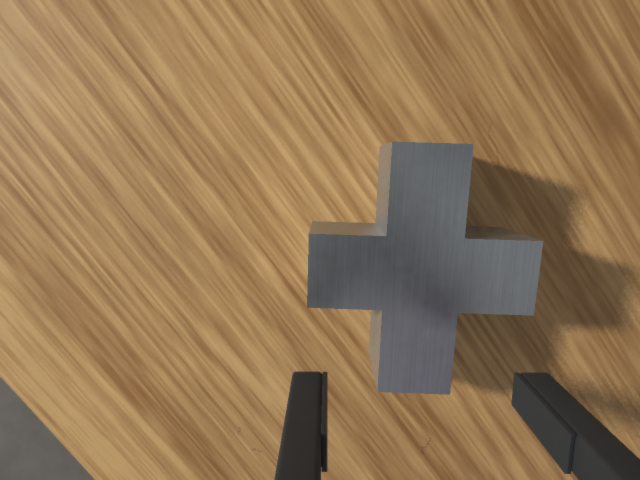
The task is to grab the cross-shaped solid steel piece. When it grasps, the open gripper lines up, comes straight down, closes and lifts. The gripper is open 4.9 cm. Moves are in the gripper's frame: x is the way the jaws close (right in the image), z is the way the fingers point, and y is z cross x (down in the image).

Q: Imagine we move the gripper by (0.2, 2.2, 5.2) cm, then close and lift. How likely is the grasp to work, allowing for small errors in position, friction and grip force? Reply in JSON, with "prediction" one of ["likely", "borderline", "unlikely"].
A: {"prediction": "borderline"}
